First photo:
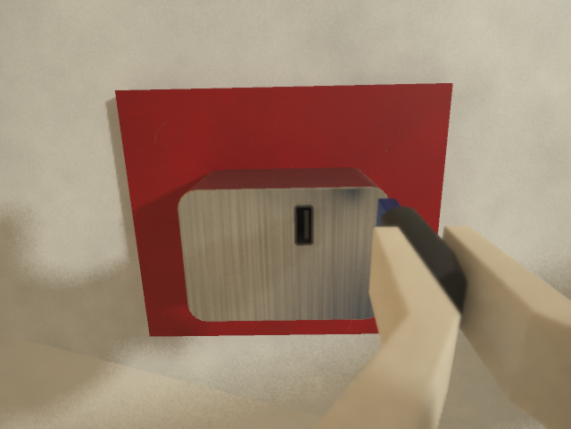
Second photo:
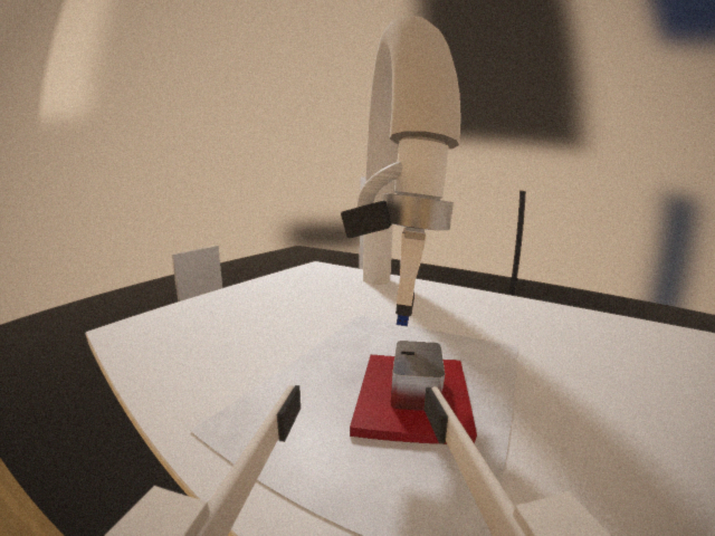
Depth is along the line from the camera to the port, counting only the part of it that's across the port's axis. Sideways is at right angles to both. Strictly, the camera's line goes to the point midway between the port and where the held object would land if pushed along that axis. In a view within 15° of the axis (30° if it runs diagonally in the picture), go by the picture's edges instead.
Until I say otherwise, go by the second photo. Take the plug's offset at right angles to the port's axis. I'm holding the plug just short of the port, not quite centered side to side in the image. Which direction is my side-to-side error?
Leftward.
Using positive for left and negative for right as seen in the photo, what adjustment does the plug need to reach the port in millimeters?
-8.1 mm
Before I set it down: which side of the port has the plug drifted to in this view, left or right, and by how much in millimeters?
Left, 8.1 millimeters
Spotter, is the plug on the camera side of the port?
No
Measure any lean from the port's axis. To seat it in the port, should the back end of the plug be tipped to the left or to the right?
left
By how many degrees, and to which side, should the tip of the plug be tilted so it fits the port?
4.7° to the right
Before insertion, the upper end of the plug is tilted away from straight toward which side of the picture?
Right
